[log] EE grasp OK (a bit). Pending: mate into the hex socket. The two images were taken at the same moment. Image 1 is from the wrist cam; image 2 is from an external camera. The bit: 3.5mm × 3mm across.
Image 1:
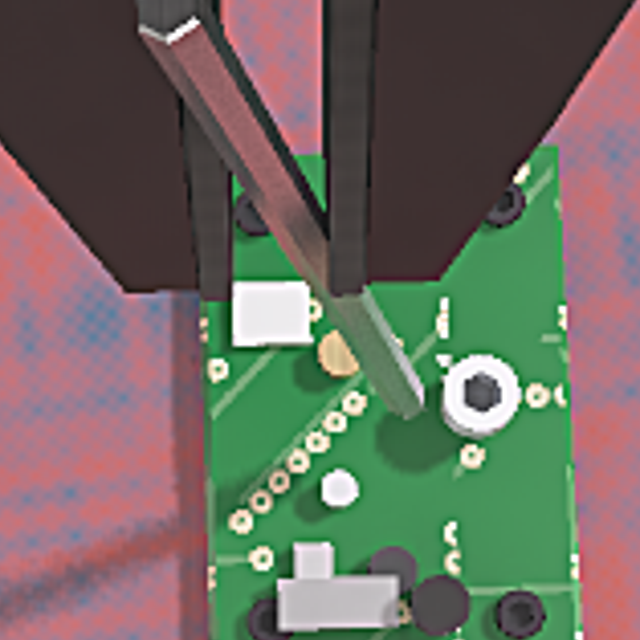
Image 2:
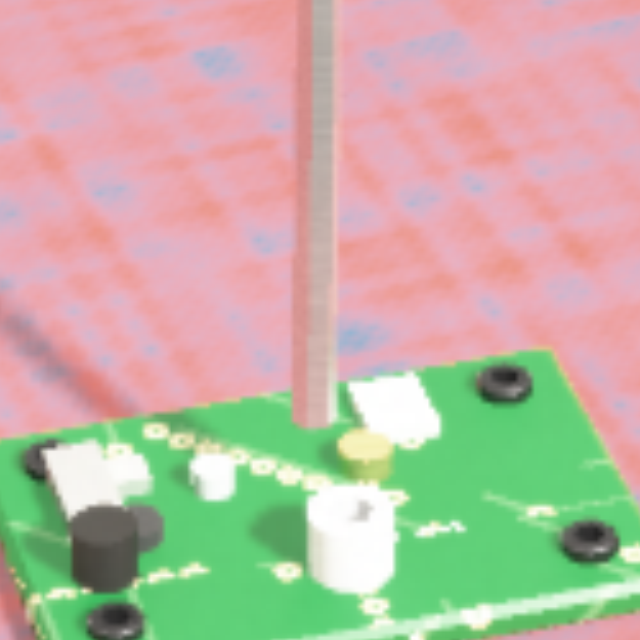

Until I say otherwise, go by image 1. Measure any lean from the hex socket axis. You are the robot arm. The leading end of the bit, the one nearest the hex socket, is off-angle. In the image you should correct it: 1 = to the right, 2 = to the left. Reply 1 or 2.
2
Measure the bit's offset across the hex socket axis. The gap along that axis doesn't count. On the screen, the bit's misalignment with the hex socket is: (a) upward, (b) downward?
(b) downward
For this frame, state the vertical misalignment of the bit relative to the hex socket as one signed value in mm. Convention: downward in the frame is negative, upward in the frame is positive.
-1 mm
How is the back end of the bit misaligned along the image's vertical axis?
Tilted up
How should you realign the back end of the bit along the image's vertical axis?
Tilt it down
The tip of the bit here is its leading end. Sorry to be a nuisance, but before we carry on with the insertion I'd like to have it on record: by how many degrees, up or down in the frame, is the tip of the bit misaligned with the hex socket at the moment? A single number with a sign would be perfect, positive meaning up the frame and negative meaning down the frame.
-5°
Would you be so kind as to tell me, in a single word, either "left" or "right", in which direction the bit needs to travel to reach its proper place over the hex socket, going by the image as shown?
right
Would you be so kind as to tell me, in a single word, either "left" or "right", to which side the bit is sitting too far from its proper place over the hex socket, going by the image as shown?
left
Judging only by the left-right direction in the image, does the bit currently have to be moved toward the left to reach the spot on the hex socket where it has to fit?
No
